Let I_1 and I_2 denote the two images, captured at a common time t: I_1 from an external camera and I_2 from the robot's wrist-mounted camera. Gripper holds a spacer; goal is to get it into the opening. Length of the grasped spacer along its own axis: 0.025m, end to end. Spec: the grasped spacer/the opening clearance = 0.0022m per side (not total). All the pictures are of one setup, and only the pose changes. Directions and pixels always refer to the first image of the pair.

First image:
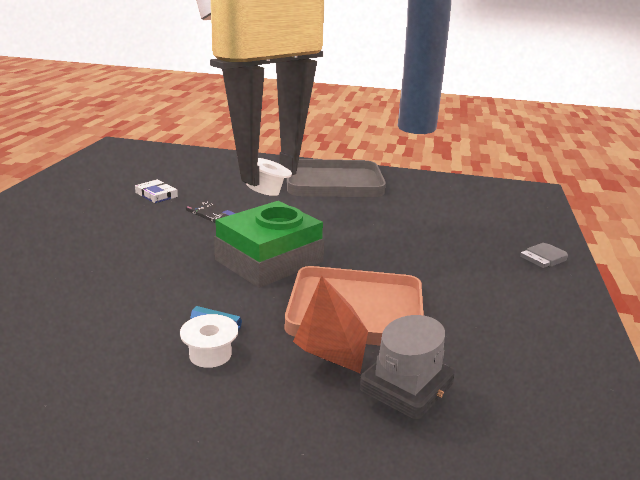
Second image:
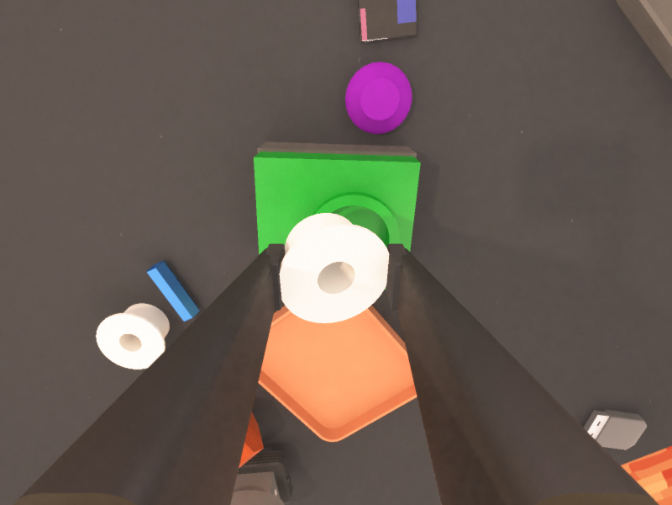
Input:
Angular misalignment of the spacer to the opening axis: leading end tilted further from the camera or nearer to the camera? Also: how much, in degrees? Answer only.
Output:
nearer, 4°
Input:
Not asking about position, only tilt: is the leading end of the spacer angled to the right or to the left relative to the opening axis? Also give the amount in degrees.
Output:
left, 17°
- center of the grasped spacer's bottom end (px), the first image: (262,188)

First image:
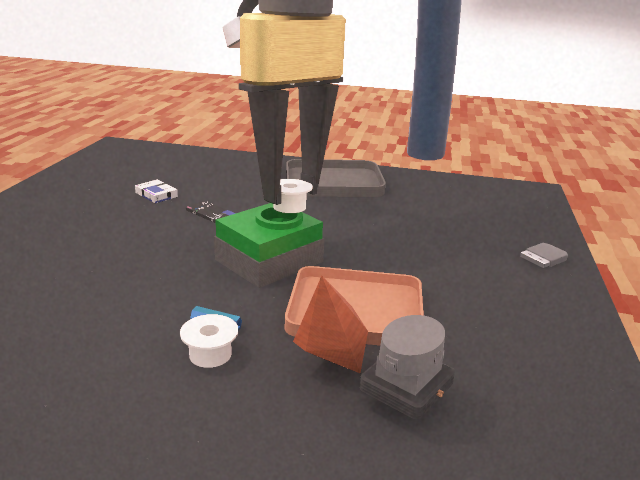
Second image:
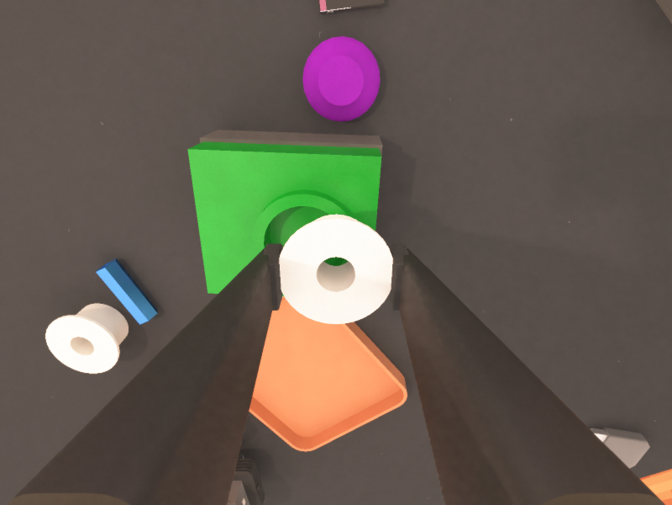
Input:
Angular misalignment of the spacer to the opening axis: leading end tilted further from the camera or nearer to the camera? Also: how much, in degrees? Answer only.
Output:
nearer, 3°
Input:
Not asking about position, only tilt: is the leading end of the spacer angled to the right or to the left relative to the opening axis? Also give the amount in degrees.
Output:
0°
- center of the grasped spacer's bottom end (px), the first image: (289,207)

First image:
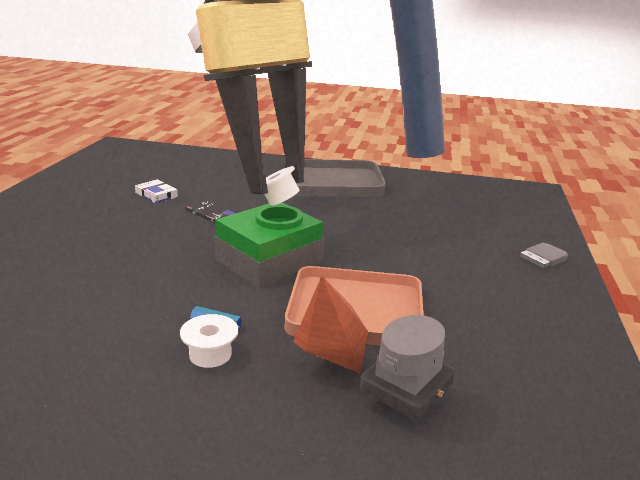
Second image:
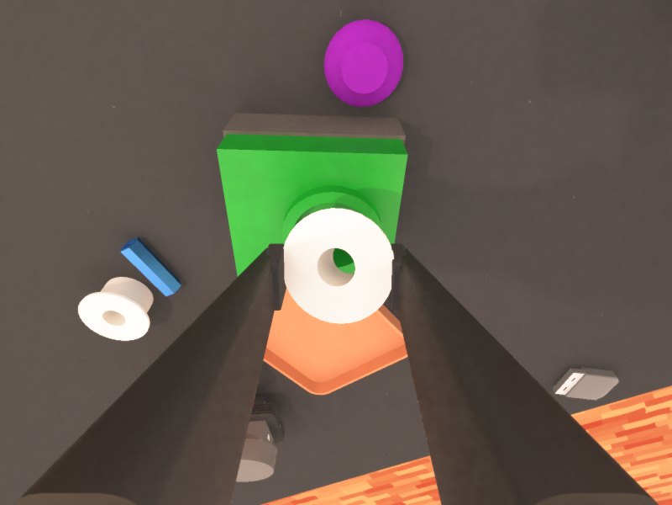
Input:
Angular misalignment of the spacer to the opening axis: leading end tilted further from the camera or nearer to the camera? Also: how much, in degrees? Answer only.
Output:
nearer, 10°
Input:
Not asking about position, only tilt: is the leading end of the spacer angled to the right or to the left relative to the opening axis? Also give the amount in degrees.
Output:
right, 29°
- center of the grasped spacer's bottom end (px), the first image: (284,197)

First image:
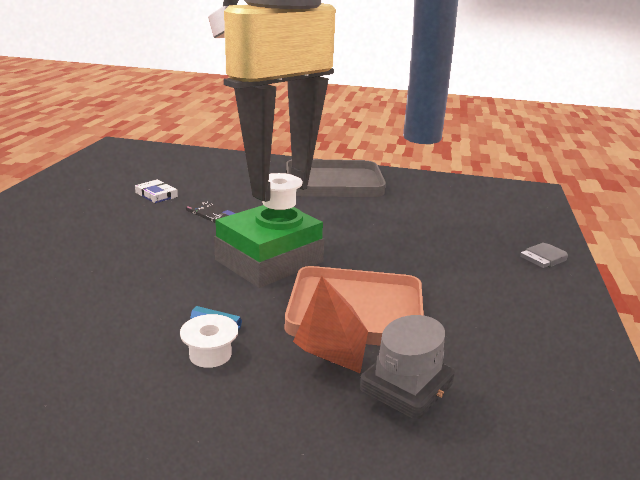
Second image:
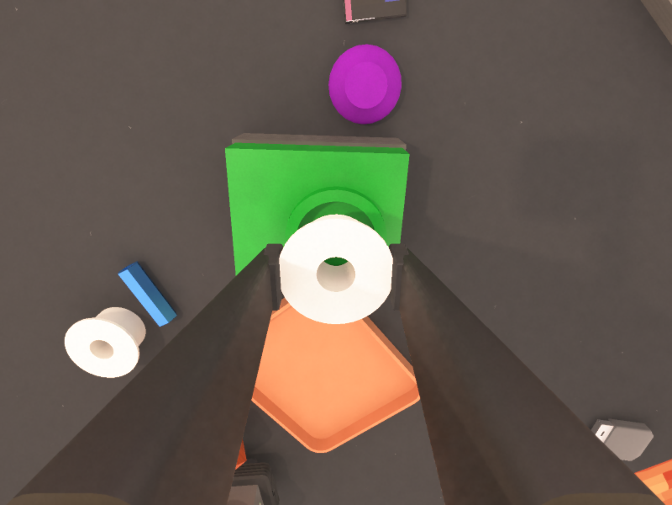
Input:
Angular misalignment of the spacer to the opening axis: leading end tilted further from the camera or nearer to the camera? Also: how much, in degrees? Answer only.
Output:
0°
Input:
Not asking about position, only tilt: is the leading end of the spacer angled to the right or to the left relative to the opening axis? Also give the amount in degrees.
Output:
0°
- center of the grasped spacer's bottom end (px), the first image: (279,203)

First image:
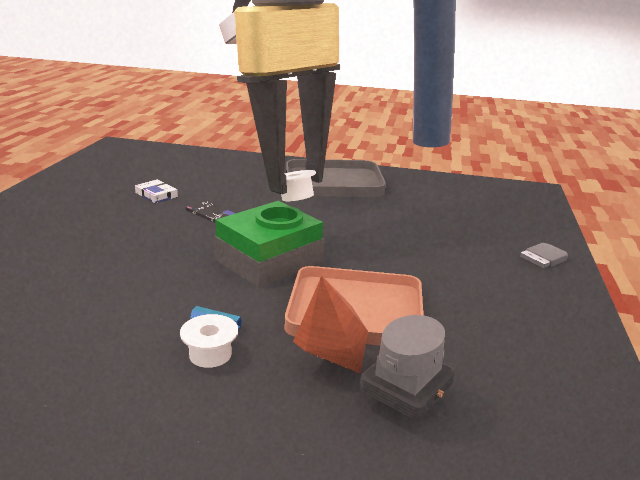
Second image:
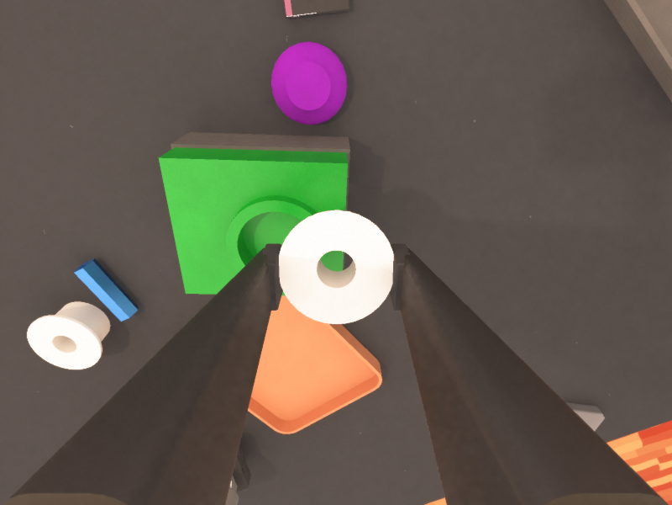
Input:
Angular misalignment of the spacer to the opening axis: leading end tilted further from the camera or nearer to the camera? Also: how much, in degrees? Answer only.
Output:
nearer, 11°
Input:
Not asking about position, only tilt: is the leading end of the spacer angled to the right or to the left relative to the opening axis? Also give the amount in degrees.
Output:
right, 11°
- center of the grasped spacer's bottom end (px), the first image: (298,197)

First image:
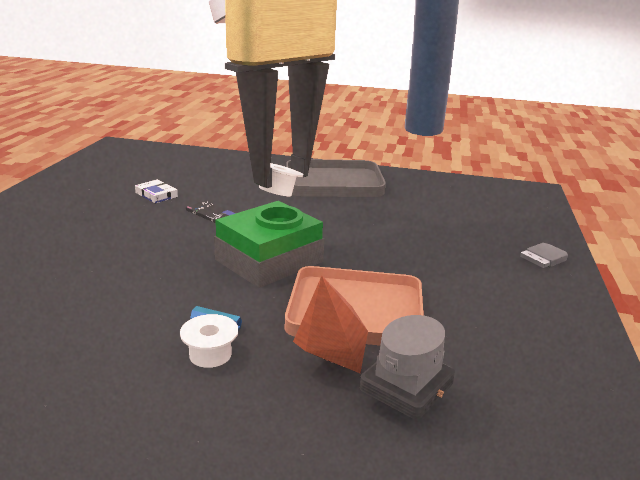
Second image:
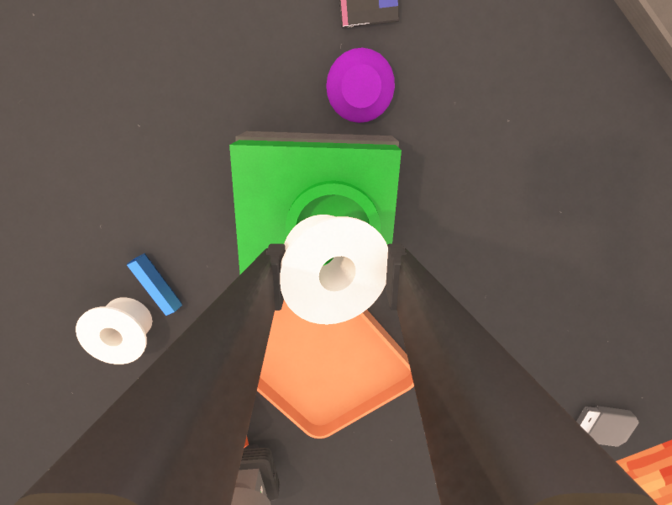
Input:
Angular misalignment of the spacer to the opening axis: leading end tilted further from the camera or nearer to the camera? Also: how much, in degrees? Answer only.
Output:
nearer, 13°
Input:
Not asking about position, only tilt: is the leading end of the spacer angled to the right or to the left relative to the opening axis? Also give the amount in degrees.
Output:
left, 14°
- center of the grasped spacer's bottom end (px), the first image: (275,191)
